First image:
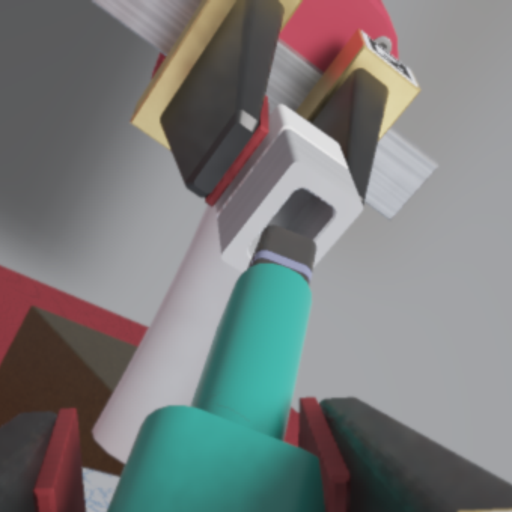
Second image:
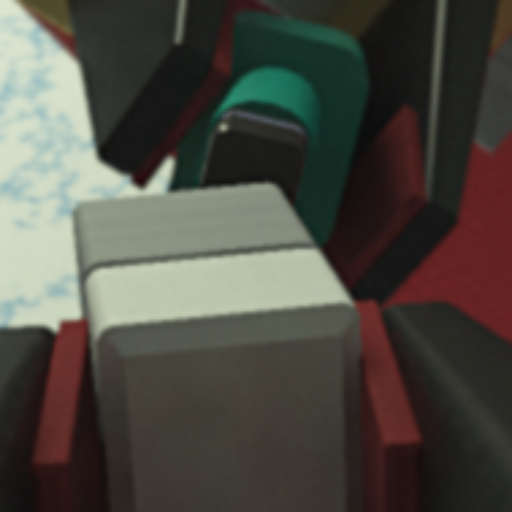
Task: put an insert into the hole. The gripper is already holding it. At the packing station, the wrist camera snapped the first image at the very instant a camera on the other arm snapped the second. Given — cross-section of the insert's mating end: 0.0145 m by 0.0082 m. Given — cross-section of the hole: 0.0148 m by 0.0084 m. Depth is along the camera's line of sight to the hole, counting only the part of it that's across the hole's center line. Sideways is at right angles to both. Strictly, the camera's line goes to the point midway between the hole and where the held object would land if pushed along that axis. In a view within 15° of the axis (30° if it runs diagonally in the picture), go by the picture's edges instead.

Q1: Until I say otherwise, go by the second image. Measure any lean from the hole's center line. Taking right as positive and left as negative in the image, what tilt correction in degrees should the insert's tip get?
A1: 8°
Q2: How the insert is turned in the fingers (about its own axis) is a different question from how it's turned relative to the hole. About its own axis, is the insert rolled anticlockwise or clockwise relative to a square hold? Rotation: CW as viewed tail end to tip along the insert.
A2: clockwise
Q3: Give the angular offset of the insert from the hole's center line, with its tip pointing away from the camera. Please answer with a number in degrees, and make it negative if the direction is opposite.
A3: -11
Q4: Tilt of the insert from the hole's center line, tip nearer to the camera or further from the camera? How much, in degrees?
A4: 11° nearer
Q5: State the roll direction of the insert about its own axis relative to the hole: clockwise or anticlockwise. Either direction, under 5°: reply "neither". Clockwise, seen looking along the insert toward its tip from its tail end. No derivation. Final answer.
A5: anticlockwise
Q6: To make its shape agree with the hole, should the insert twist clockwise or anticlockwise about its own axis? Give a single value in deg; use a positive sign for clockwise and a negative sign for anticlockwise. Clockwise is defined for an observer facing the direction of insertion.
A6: 17
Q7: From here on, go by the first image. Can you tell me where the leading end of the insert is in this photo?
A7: (275, 271)
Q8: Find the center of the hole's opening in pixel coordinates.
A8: (290, 232)
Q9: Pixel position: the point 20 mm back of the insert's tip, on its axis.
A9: (255, 346)
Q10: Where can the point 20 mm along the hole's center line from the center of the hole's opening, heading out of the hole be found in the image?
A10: (305, 293)
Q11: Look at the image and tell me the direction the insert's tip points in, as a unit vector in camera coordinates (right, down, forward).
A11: [0.22, -0.63, 0.74]
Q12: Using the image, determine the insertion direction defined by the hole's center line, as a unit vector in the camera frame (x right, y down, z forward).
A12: [-0.01, -0.65, 0.76]
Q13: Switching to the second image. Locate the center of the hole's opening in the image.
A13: (186, 333)
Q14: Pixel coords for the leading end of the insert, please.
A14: (241, 215)
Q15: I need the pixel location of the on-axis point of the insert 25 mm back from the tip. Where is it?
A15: (254, 175)
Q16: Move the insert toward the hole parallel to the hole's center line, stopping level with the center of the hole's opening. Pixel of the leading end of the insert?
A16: (287, 303)
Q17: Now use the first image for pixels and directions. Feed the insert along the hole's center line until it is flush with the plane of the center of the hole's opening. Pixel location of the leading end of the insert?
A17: (261, 202)
